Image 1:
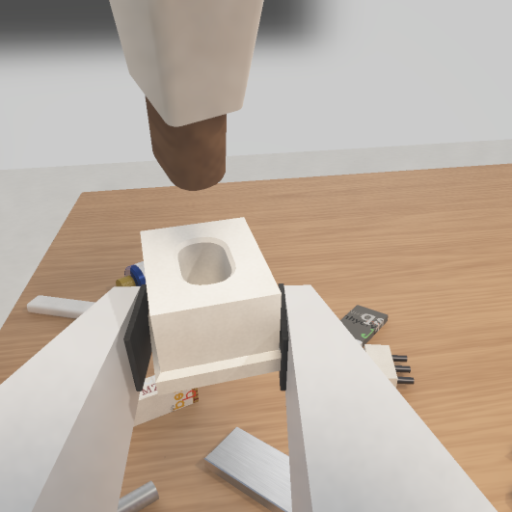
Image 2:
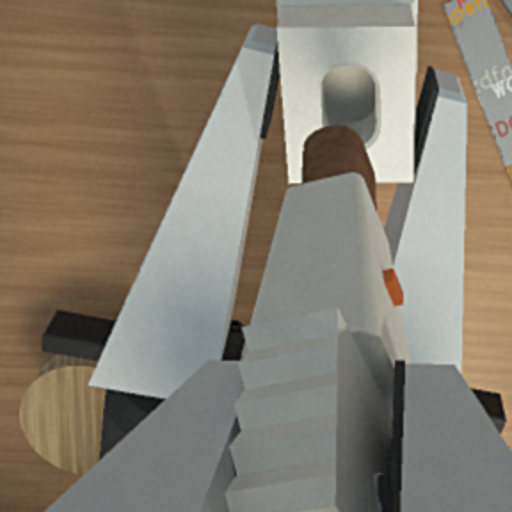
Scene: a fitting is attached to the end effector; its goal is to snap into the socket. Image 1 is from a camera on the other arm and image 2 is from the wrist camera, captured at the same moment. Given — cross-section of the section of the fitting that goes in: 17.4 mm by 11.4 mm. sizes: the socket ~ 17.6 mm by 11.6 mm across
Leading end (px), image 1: (188, 162)
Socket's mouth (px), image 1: (203, 259)
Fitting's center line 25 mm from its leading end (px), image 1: (181, 33)
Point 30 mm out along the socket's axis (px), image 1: (192, 132)
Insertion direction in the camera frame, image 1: [0.01, 0.80, 0.61]
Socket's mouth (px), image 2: (348, 109)
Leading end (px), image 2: (339, 161)
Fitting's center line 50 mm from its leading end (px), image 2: (337, 377)
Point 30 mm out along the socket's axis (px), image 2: (346, 167)
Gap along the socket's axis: 24.5 mm
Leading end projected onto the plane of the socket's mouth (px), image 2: (342, 114)
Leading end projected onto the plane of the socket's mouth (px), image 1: (198, 262)
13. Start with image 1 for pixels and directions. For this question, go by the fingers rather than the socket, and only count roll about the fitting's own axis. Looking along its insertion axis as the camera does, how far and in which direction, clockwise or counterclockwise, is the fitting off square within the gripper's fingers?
It's 14.7° counterclockwise off square in the fingers.
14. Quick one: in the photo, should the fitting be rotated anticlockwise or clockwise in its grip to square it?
It should be rotated clockwise in its grip.
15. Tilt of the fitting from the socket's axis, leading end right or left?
Left
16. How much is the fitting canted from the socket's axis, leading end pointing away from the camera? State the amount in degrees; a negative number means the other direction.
16.1
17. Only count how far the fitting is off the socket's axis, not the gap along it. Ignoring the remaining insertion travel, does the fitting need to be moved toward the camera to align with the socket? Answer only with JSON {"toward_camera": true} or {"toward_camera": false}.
{"toward_camera": false}
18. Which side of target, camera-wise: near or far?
Near.
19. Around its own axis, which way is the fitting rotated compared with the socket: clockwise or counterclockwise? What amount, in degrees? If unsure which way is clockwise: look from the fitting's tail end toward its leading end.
Counterclockwise, 15.7°
